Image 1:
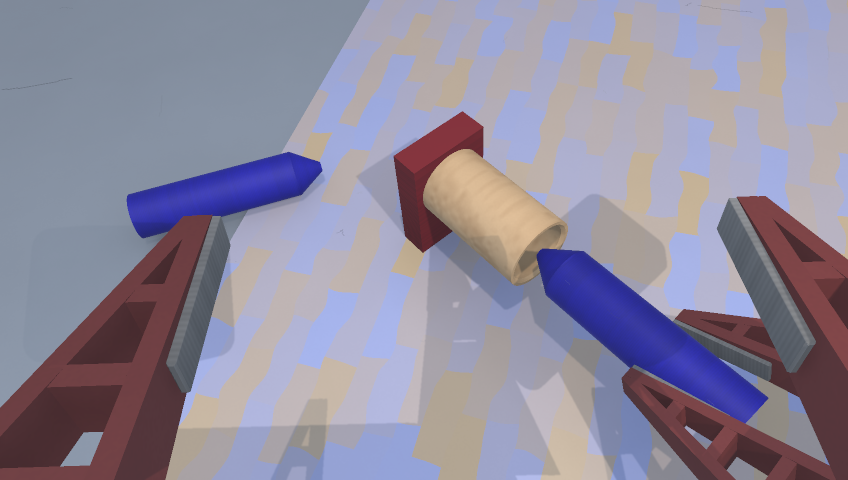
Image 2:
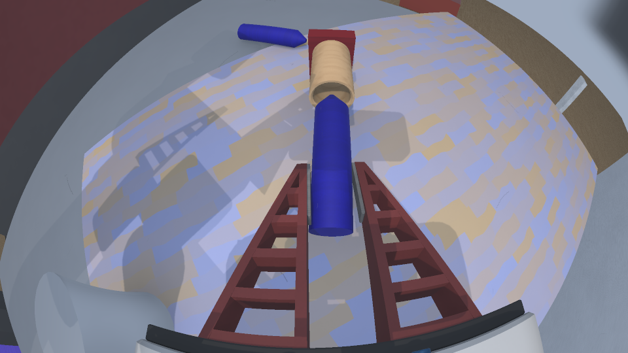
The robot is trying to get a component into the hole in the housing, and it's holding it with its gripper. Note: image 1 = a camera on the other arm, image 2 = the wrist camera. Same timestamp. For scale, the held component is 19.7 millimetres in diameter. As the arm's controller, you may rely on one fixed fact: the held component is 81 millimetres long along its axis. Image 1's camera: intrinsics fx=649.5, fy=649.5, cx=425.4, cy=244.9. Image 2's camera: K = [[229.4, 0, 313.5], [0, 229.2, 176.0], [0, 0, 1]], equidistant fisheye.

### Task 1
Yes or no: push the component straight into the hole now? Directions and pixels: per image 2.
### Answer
Yes. It's lined up and straight, so guide it straight in.

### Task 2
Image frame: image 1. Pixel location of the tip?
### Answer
(540, 252)

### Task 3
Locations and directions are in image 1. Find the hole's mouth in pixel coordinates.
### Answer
(539, 254)

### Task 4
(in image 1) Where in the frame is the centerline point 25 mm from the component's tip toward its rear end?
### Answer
(595, 298)

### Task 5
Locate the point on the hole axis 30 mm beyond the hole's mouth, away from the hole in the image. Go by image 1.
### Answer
(606, 309)

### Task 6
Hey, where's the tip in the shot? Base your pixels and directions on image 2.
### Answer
(331, 96)

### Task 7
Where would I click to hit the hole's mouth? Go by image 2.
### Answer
(331, 97)

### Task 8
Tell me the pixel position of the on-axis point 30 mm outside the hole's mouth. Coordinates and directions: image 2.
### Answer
(331, 136)

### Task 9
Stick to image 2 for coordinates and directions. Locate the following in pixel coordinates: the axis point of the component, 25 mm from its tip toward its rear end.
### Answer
(331, 128)

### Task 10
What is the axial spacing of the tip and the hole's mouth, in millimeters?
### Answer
0.1 mm

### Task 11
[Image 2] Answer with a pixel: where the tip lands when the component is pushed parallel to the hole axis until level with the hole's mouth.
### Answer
(331, 96)

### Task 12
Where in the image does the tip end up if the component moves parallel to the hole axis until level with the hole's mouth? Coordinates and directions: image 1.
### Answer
(540, 252)
